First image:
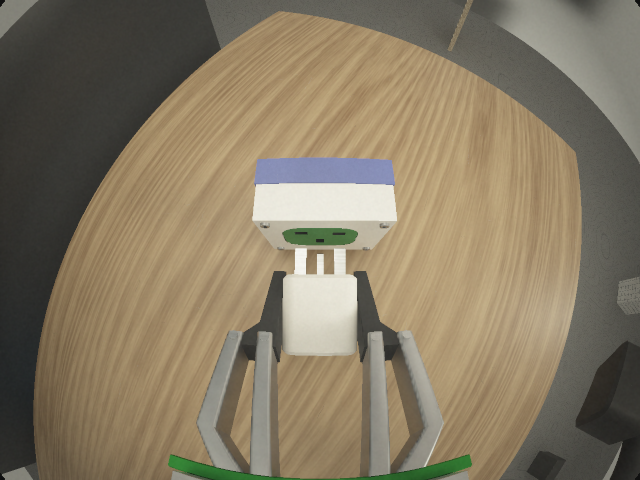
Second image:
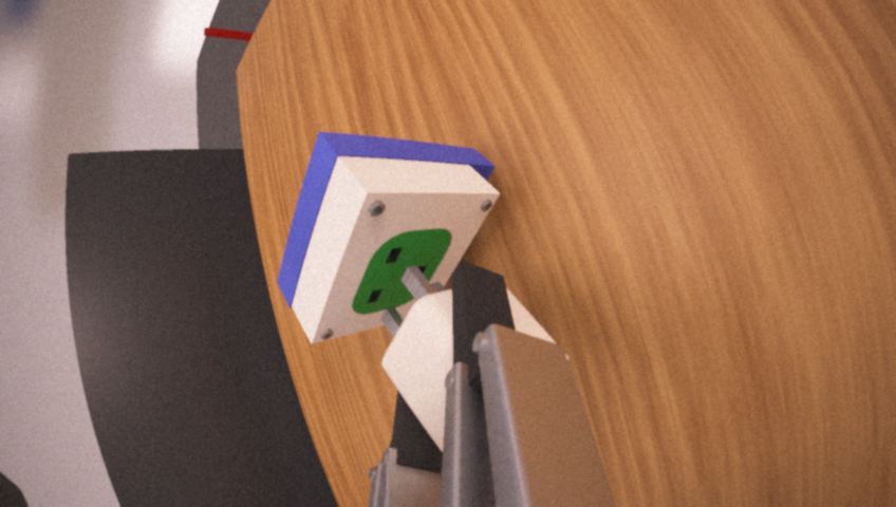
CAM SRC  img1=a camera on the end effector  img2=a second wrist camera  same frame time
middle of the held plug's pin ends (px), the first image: [320, 252]
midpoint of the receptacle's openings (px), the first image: [320, 237]
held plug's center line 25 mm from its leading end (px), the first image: [320, 293]
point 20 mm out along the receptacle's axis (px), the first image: [320, 270]
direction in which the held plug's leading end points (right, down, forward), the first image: [0.01, -0.97, 0.26]
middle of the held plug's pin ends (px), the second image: [415, 288]
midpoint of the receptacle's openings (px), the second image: [402, 273]
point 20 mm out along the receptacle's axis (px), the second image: [431, 310]
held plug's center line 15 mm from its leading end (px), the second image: [437, 317]
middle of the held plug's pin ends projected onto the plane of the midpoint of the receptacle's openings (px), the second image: [403, 273]
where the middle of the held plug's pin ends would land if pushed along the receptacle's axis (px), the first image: [320, 238]
